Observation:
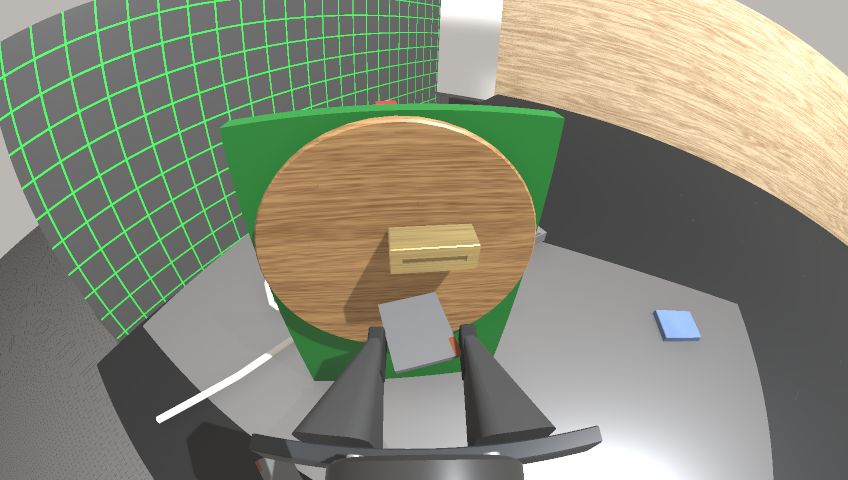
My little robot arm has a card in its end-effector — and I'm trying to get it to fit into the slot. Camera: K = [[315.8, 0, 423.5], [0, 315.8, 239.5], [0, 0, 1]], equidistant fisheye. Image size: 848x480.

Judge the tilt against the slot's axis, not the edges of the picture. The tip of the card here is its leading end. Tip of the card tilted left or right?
Left
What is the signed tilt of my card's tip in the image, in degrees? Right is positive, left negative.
-9°
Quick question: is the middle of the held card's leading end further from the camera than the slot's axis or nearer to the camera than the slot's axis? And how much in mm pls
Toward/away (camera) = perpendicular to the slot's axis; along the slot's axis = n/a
further, 17 mm
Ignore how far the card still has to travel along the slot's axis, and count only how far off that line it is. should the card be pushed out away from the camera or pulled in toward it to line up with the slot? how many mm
pulled in toward the camera, 17 mm
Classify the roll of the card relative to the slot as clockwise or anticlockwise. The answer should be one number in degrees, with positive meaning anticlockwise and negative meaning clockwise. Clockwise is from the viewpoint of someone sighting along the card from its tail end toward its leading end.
+4
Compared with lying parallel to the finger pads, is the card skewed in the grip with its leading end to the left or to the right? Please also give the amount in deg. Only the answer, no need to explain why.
left, 15°
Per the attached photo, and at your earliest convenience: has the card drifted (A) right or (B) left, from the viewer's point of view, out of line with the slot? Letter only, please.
B
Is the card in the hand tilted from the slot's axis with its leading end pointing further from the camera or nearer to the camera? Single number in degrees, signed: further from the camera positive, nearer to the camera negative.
+1
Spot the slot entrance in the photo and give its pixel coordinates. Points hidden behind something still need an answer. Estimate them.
(435, 260)
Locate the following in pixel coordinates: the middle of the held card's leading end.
(407, 299)
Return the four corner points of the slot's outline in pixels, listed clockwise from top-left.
(402, 259), (467, 255), (466, 260), (402, 265)
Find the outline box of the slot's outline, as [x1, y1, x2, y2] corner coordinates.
[402, 255, 467, 265]
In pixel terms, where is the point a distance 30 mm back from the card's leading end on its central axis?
(427, 359)
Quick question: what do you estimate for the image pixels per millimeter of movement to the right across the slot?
2.7
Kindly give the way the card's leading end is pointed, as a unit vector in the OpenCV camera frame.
[-0.27, -0.57, 0.78]
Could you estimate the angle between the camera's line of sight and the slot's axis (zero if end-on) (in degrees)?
43°
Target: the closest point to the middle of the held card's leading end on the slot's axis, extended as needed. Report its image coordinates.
(436, 263)
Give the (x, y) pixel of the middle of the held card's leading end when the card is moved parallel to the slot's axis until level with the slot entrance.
(406, 296)
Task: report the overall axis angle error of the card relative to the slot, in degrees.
9°
